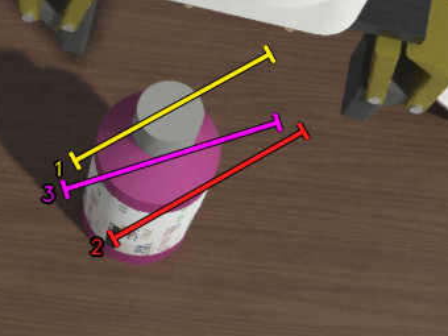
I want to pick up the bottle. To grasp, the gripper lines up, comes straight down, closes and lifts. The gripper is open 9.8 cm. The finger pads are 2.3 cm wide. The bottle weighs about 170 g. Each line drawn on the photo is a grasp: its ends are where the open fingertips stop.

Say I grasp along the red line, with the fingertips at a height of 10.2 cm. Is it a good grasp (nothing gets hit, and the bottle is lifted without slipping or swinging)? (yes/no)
no
